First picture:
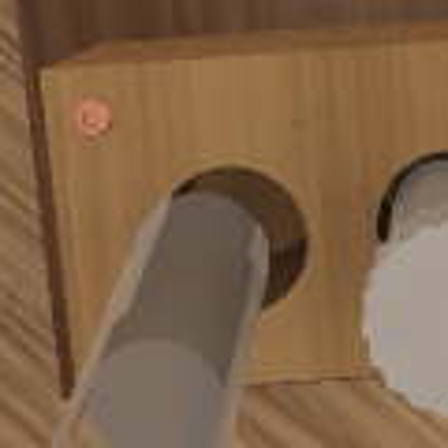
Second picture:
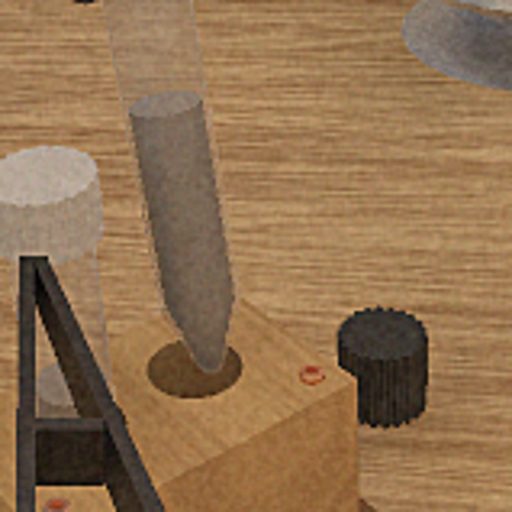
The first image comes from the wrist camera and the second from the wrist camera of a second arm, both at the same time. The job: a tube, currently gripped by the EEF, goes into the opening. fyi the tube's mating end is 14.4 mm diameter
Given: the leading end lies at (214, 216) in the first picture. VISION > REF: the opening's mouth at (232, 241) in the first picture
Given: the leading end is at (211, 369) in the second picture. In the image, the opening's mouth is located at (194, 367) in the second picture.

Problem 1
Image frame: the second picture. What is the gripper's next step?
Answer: Swing the tube's back end 5 deg to the right and 9 deg nearer to the camera, pivoting on its leading end. Shift the tube 3.1 mm to the left and 1.7 mm further from the camera. Then guide it straight in.
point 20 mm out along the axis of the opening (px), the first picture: (214, 274)
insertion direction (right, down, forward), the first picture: [0.00, -0.24, 0.97]
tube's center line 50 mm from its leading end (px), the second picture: (165, 106)
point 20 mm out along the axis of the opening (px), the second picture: (186, 276)
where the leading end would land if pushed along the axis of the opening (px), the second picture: (212, 372)
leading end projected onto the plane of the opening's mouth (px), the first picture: (215, 215)
